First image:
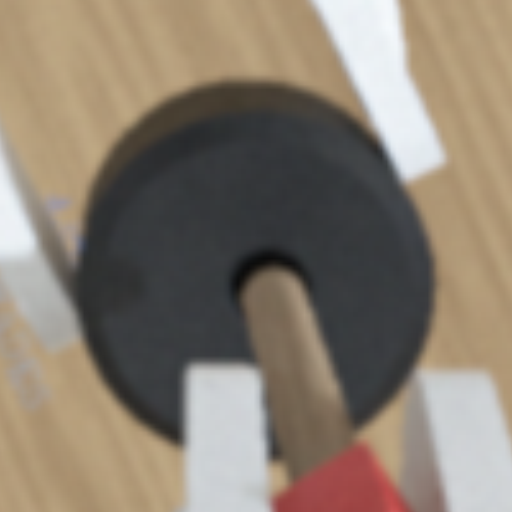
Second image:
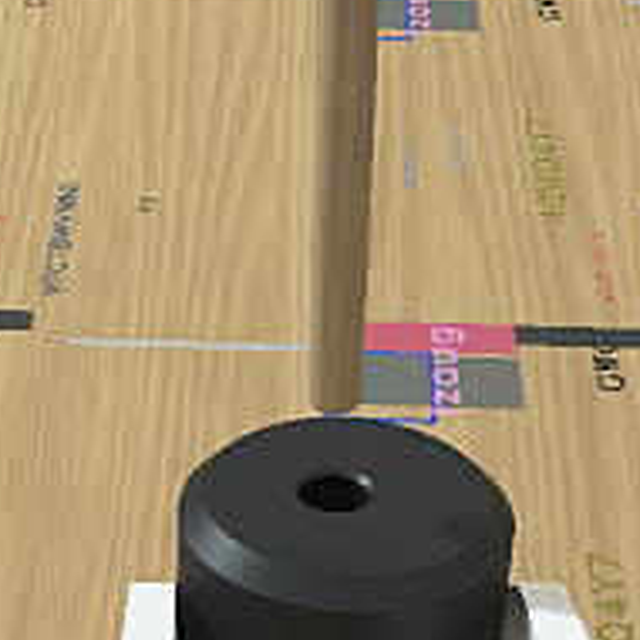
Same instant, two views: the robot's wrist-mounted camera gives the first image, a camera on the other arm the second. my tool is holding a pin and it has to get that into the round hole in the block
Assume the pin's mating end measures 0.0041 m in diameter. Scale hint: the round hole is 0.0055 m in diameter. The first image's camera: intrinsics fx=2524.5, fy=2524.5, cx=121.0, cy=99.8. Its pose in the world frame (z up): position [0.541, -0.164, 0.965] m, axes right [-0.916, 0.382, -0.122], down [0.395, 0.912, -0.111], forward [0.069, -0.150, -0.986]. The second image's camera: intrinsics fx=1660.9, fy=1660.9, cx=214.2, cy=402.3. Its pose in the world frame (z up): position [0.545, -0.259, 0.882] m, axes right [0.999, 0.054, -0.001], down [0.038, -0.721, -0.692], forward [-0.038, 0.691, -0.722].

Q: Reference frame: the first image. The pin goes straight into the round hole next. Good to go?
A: No. Shift the pin 1 mm down in the image. Then push it straight in.
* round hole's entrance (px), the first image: (268, 289)
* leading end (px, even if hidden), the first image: (273, 296)
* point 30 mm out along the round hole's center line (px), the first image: (292, 402)
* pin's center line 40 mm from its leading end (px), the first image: (324, 468)
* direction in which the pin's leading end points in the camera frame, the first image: [-0.01, -0.15, 0.99]
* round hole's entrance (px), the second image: (334, 490)
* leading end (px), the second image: (333, 406)
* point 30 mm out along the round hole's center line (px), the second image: (356, 118)
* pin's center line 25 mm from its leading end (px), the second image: (345, 78)
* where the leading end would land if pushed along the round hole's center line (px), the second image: (328, 498)
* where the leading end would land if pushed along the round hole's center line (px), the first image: (267, 270)
